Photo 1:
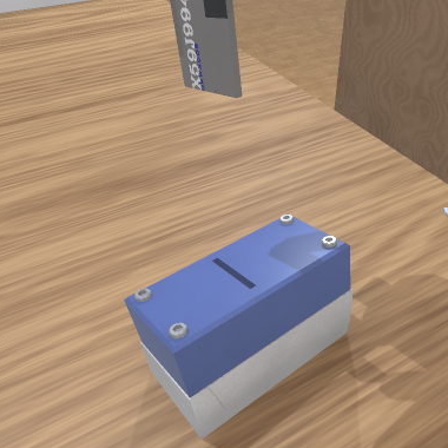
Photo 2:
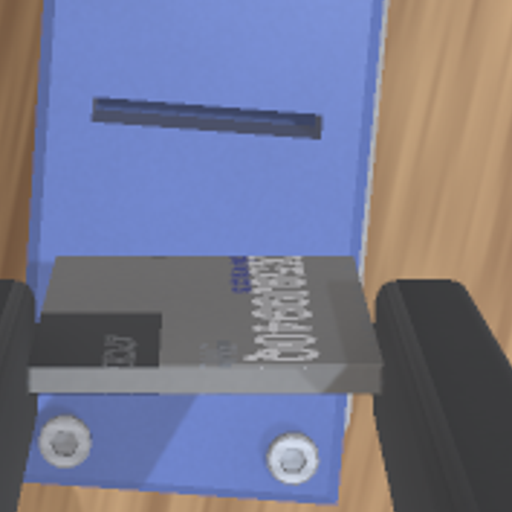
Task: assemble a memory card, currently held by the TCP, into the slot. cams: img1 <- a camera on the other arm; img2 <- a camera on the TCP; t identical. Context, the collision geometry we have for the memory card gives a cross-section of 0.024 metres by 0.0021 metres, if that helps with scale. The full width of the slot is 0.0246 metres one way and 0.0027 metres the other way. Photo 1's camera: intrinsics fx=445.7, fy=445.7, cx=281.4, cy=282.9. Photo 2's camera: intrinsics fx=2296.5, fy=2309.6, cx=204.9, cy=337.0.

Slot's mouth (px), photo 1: (233, 272)
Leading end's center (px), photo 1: (212, 91)
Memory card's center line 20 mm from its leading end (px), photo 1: (200, 8)
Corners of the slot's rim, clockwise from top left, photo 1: (211, 260), (217, 257), (256, 285), (250, 289)
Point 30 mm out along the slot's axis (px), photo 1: (216, 198)
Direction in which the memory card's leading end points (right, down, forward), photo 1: [0.05, 0.80, 0.59]
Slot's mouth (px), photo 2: (207, 118)
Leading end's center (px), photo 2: (204, 268)
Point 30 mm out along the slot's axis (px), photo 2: (209, 153)
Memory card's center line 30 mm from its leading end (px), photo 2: (205, 371)
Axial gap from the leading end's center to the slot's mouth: 61.2 mm
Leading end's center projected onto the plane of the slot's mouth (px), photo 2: (201, 169)
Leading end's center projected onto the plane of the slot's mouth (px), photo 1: (245, 266)

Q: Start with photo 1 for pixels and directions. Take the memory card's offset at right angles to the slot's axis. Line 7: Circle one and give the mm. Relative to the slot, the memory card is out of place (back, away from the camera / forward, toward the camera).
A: Back, away from the camera, 2.4 mm

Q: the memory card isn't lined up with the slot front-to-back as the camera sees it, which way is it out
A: back, away from the camera

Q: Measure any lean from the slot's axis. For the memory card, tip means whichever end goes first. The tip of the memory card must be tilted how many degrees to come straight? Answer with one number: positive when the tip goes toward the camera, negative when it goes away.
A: -2°

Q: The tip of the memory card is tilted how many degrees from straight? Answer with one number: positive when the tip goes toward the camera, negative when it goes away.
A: +2°

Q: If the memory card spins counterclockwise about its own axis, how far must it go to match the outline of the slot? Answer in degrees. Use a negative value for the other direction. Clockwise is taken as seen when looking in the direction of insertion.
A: -4

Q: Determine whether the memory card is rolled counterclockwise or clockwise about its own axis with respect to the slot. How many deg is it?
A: Counterclockwise, 4°

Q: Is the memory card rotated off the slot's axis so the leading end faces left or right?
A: Left

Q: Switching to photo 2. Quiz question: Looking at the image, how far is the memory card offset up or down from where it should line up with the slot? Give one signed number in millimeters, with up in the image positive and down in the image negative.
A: -5.4 mm

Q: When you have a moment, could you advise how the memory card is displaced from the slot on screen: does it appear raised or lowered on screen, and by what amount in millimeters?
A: Lowered, 5.4 mm
